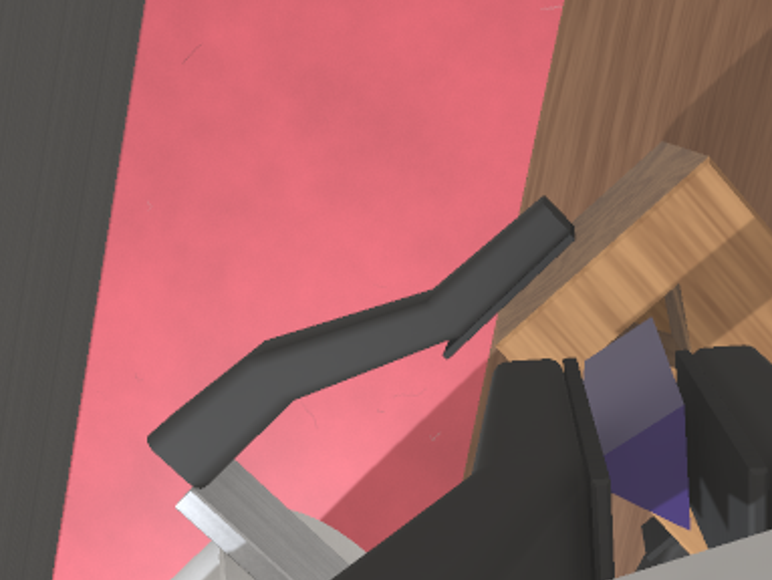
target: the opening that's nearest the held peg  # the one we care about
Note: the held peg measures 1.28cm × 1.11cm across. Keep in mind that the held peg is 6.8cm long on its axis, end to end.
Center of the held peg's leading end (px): (630, 357)
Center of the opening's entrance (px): (660, 335)
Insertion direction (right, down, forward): [0.02, -0.26, 0.96]
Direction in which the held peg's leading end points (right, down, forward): [0.09, -0.19, 0.98]
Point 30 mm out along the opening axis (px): (686, 382)
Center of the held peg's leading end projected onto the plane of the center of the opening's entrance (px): (628, 350)
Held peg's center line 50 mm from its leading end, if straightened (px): (671, 461)

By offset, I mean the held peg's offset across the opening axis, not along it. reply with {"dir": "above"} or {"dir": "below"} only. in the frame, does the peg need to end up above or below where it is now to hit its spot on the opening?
{"dir": "above"}

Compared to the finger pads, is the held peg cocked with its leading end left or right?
Right

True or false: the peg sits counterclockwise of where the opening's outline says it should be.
False.

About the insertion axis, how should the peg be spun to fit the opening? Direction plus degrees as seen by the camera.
CCW 7.6°

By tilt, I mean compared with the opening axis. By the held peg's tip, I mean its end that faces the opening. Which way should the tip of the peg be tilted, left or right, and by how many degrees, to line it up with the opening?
Left, 3.9 degrees

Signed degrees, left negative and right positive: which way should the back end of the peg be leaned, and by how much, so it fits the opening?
+3.9°

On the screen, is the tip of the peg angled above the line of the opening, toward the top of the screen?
No

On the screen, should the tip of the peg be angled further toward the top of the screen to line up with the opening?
Yes

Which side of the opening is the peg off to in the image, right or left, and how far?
Left, 5.2 mm

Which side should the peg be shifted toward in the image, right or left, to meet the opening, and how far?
Right, 5.2 mm
